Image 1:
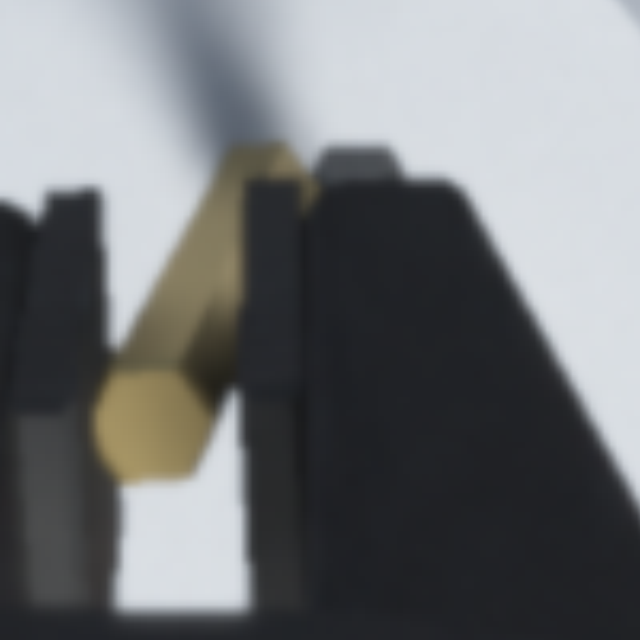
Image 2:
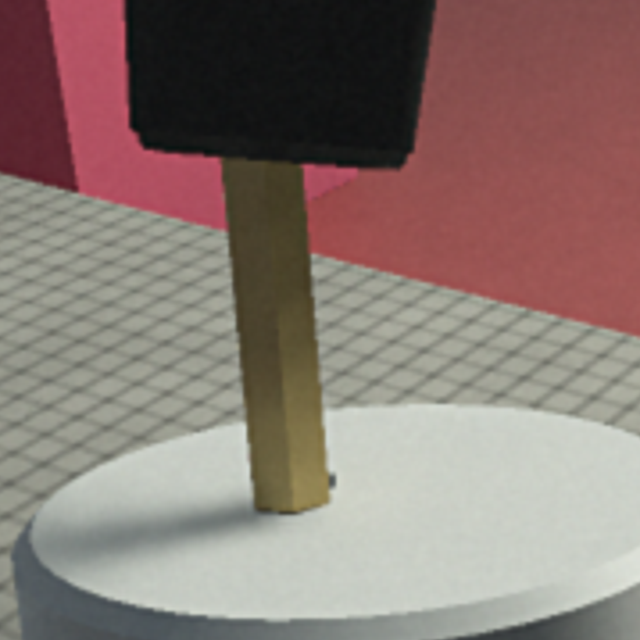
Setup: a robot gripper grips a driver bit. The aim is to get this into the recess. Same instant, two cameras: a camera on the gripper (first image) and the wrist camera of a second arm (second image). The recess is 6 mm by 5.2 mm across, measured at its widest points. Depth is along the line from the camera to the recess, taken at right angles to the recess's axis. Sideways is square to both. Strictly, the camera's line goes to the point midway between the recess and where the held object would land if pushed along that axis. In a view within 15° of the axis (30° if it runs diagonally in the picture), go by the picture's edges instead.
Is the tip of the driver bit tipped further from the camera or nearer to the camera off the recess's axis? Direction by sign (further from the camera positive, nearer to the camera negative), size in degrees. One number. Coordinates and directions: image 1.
0.0
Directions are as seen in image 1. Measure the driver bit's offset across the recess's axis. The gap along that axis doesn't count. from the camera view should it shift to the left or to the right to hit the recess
to the right
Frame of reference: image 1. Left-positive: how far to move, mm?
-4.3 mm
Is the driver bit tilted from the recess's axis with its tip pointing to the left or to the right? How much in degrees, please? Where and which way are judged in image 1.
0.0°
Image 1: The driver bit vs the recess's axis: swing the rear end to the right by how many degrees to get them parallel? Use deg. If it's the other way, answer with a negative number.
0.0
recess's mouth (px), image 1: [358, 195]
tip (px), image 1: [264, 190]
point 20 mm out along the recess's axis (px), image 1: [311, 322]
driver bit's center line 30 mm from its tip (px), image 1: [165, 394]
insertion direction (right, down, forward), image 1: [0.05, -0.11, 0.99]
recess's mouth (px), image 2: [297, 483]
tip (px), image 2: [291, 503]
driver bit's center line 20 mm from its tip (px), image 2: [264, 194]
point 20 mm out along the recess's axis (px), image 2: [271, 185]
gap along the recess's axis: 0.1 mm
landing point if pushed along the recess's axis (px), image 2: [291, 505]
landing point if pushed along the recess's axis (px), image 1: [264, 189]
